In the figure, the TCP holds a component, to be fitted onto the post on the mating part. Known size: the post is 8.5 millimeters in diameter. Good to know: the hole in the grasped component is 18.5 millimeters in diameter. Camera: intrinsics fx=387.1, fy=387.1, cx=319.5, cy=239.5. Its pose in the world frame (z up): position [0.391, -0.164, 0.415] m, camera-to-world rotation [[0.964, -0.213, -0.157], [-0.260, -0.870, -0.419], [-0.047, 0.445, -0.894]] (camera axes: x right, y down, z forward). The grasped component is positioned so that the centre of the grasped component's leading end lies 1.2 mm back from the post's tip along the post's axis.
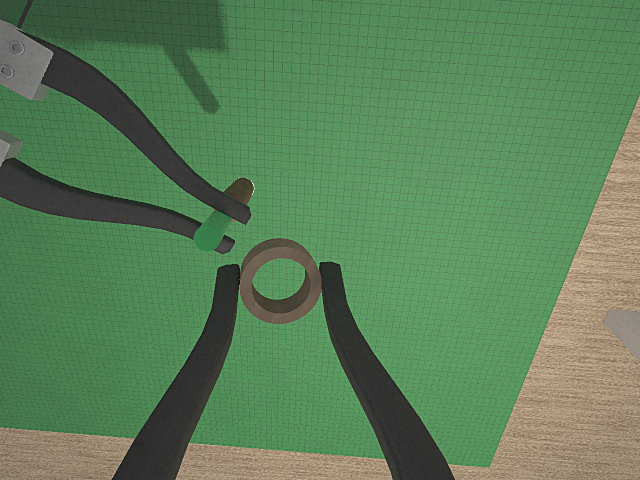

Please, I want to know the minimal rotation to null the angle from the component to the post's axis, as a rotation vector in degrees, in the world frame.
[-1, -4, 1]

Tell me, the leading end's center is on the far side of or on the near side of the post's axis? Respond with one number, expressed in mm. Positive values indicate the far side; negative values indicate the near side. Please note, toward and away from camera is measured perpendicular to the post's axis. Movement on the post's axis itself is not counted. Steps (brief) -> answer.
Leading end at [278, 274], post at [206, 239]
Gap along the axis ≈ 1.2 mm
Pushed straight on, it lands at [278, 273]
Its miss has a component of 14.1 px to the far side
Scale that way ≈ 2.84 px/mm
Offset = 14.1 / 2.84 = 5.0 mm
Answer: 5.0

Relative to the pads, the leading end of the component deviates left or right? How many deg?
Left, 5°

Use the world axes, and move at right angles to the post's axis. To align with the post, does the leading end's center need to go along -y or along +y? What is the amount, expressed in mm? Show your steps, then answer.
Move right ≈ -26.0 mm, along [0.82, -0.56, -0.08]
Move to the far side ≈ -5.0 mm, along [-0.53, -0.81, 0.24]
y: -26.0 × -0.56 + -5.0 × -0.81 = 18.6 mm
Answer: +y, 18.6 mm

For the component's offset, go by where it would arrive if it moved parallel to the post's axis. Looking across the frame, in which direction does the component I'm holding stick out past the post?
To the right.

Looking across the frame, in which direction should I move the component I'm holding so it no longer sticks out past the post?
To the left.

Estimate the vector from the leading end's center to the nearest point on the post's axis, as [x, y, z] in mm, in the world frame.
[-18.8, 18.6, 0.8]

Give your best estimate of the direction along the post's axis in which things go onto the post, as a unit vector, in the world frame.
[-0.20, -0.16, -0.97]

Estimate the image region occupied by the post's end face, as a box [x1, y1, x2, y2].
[193, 226, 219, 251]

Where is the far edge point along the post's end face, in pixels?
[203, 250]

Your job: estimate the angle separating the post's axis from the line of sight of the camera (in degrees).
17°

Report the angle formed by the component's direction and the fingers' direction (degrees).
27°

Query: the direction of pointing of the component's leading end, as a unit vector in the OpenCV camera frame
[-0.19, -0.25, 0.95]

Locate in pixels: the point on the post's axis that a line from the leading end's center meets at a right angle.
[206, 239]

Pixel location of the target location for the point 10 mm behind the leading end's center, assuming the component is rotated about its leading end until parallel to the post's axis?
[278, 284]
